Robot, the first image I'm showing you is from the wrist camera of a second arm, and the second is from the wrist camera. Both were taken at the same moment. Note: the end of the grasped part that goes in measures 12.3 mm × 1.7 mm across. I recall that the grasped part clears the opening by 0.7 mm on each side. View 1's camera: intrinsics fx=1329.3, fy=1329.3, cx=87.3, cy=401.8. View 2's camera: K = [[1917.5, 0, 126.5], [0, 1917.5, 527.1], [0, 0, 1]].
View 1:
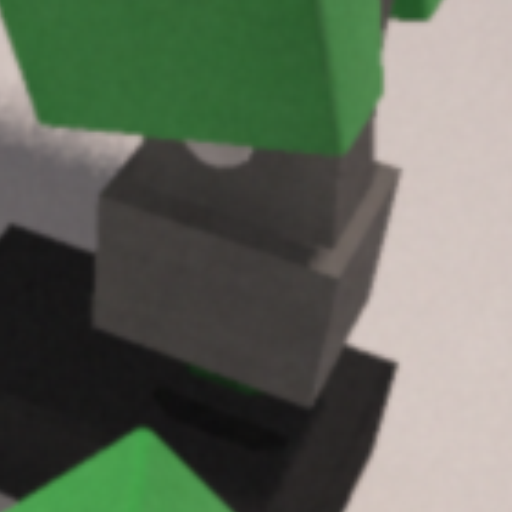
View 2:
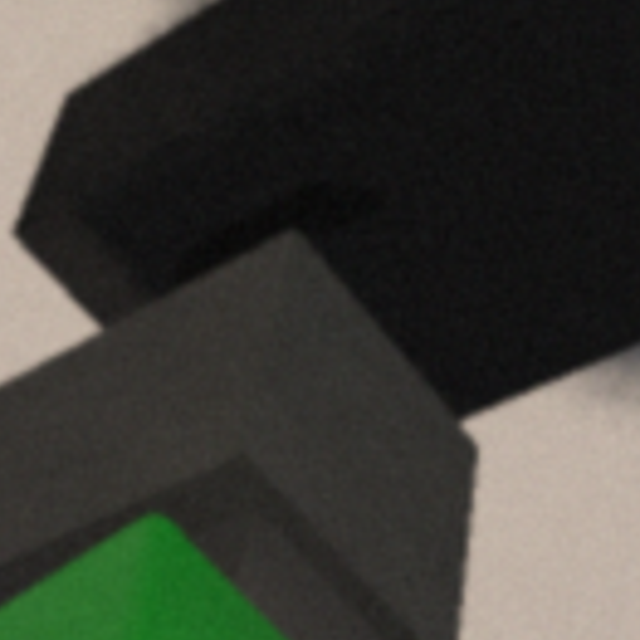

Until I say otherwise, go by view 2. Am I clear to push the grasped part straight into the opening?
Yes. It's lined up and straight, so push it straight in.

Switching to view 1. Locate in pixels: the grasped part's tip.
(223, 379)

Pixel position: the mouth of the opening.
(216, 422)

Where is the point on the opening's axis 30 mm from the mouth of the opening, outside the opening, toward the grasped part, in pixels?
(255, 163)

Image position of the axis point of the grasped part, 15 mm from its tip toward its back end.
(242, 252)

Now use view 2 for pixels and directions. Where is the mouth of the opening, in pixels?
(264, 238)

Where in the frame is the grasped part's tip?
(247, 310)

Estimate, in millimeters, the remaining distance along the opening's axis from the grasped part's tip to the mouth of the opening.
6 mm

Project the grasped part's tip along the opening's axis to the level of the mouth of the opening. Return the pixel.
(264, 238)

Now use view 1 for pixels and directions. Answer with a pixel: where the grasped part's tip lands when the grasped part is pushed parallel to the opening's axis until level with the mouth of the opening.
(216, 422)
